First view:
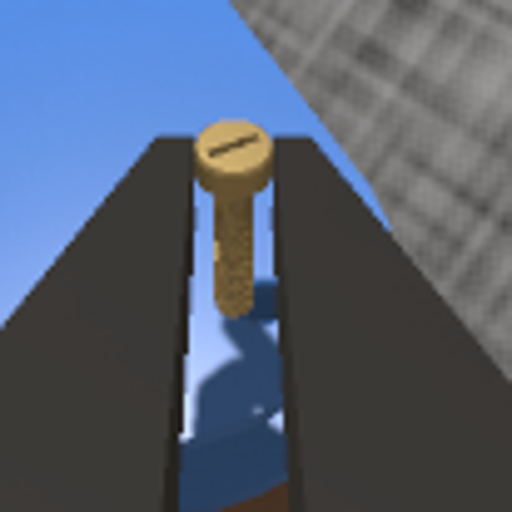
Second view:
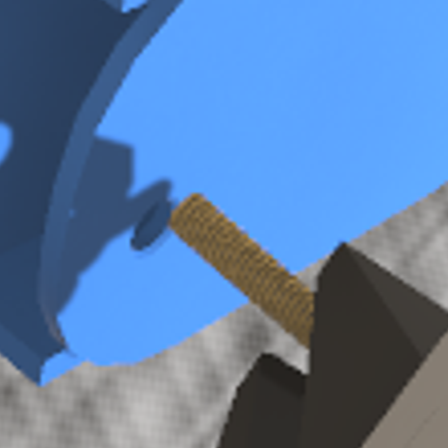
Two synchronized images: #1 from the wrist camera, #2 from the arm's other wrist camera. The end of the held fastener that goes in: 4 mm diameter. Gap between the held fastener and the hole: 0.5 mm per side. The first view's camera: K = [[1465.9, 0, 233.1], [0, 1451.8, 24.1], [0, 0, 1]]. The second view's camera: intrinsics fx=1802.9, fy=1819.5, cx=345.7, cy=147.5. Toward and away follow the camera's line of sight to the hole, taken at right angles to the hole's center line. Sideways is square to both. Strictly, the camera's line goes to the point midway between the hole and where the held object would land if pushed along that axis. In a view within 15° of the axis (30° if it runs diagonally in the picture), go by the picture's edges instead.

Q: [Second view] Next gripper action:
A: Tilt the held fastener's rear end 3° up in the image and 5° closer to the camera, pivoting on its leading end. Move the held fastener 2.5 mm down in the image and 2.4 mm farther from the camera. Then slide it straight in.
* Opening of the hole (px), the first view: (264, 300)
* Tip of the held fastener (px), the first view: (233, 302)
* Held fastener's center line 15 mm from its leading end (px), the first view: (233, 206)
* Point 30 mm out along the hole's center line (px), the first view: (242, 115)
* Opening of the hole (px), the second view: (155, 227)
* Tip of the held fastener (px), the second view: (184, 210)
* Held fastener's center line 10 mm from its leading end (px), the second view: (273, 288)
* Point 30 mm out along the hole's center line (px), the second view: (436, 446)
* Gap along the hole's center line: 2.3 mm
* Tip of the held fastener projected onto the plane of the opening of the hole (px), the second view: (164, 195)
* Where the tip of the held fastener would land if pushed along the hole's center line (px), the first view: (235, 315)
